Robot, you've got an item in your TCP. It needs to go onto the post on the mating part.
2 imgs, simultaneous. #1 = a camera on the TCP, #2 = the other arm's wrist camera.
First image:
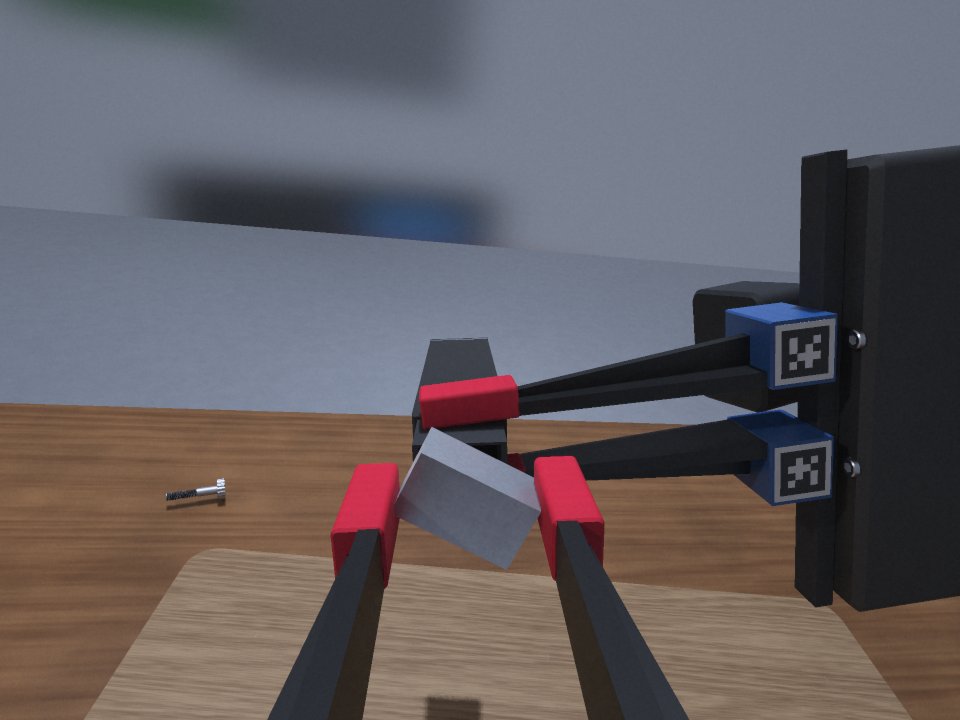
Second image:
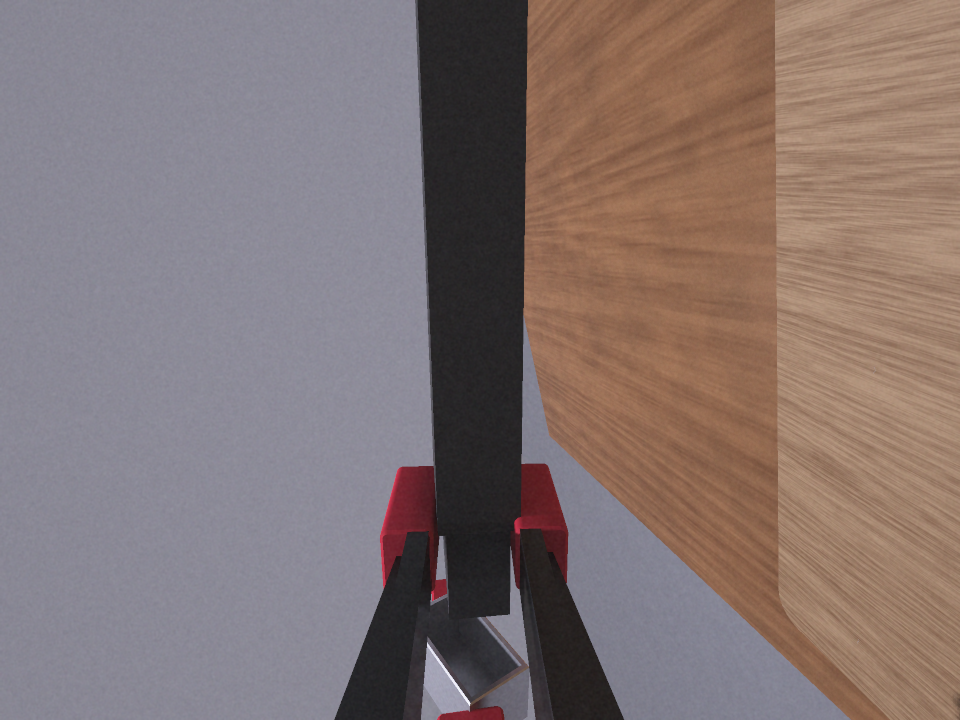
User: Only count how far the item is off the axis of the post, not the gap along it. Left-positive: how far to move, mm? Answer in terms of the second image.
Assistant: -2.2 mm

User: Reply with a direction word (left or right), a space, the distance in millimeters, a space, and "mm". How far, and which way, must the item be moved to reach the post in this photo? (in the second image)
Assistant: right 2.2 mm
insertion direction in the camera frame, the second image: [-0.01, -0.95, -0.31]

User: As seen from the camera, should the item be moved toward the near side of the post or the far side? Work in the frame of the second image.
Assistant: far
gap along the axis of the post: 13.2 mm
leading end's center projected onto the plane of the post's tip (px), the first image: (469, 456)

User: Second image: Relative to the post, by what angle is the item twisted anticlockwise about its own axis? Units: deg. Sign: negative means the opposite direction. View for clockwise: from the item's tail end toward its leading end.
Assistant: -28
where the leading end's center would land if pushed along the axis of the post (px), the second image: (463, 584)
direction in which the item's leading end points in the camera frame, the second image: [0.00, -0.92, -0.39]

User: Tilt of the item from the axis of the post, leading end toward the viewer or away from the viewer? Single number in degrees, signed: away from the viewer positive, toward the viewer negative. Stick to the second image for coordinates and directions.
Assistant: -5
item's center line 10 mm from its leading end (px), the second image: (464, 673)
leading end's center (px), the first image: (470, 479)

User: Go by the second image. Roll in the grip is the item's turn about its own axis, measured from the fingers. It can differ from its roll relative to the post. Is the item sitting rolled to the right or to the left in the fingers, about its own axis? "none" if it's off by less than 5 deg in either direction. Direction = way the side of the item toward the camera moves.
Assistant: right
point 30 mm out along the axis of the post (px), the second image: (475, 692)
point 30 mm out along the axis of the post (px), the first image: (460, 531)
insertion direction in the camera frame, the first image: [-0.04, -0.22, 0.97]
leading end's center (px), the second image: (464, 638)
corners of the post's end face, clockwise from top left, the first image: (411, 445), (507, 441), (507, 485), (414, 489)
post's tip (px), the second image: (473, 576)
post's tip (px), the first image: (460, 465)
